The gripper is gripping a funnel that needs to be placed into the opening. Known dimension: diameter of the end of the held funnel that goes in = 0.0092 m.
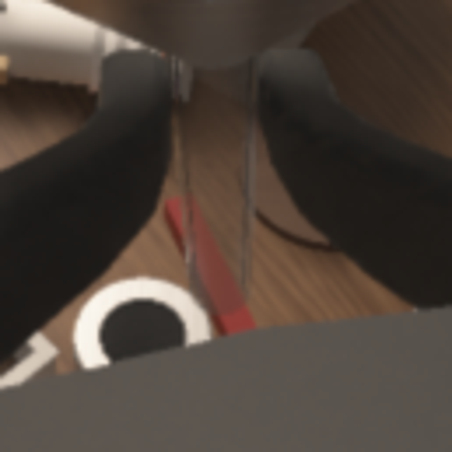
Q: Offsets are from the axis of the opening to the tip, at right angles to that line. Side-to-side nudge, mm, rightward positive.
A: -9.2 mm
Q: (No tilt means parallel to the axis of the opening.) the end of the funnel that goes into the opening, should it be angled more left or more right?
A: left
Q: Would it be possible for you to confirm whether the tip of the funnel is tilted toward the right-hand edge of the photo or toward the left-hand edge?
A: It is tilted toward the right-hand edge.
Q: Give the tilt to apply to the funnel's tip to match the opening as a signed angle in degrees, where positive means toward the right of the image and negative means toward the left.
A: -3°
